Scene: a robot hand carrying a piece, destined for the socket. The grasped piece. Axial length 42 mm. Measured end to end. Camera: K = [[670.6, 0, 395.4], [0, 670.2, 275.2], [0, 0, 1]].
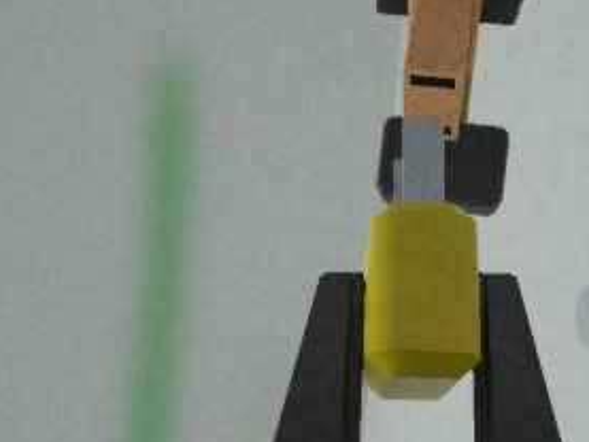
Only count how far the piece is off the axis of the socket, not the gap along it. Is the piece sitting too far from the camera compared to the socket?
No
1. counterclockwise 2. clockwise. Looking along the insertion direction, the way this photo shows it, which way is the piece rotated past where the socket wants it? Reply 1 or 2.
2
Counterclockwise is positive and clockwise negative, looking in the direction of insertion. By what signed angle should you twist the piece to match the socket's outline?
+8°
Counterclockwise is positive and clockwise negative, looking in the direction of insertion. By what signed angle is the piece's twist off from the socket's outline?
-8°
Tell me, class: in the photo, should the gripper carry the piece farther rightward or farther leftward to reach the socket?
It should carry it farther rightward.
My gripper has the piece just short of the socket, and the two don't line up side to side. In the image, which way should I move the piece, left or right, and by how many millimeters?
Right, 1.5 mm
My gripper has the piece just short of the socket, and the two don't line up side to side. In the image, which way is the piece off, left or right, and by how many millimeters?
Left, 1.5 mm
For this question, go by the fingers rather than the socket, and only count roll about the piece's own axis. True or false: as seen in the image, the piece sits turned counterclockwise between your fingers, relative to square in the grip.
False
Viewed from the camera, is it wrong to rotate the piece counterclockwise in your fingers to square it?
No
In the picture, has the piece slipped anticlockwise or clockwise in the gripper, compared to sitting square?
clockwise
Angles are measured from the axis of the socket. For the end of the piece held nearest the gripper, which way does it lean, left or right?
right
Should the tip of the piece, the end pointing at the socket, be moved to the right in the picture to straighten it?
Yes
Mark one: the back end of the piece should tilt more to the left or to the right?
left
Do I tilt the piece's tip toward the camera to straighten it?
No.
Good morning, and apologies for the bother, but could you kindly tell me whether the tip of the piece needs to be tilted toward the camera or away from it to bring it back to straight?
Away
